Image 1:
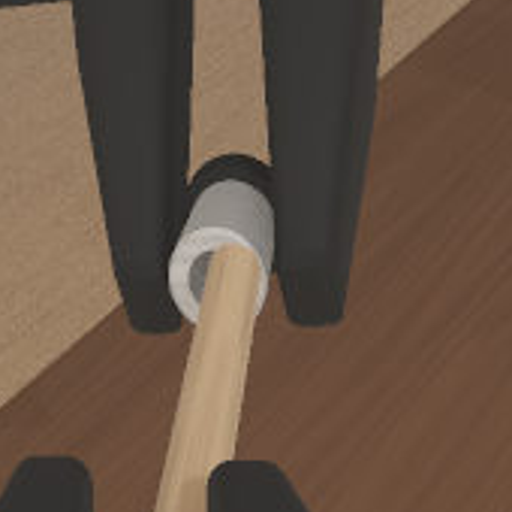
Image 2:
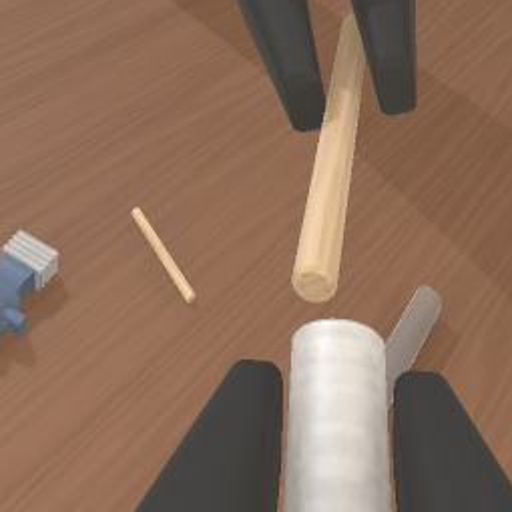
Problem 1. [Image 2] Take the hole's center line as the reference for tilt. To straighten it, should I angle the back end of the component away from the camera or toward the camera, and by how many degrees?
Toward the camera, 20 degrees
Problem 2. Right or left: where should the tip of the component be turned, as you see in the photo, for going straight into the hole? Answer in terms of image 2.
right
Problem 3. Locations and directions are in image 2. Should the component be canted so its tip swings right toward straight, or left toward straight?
Right
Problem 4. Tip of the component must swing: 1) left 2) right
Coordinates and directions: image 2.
2
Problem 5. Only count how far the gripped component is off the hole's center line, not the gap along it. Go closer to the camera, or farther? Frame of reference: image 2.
Farther.
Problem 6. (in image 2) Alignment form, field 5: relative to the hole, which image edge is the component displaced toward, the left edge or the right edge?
Left edge
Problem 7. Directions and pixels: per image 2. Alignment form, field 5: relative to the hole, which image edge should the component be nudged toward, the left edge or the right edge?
Right edge
